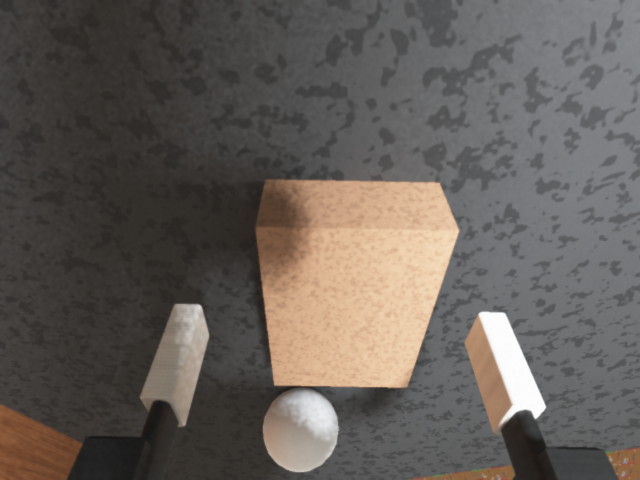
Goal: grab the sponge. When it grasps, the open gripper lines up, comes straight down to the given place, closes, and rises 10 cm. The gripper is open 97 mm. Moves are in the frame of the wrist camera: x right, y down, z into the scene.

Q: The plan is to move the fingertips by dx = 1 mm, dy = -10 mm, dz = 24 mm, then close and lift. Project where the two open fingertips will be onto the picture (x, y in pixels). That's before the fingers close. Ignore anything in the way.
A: (223, 286) and (450, 293)

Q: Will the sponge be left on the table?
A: No
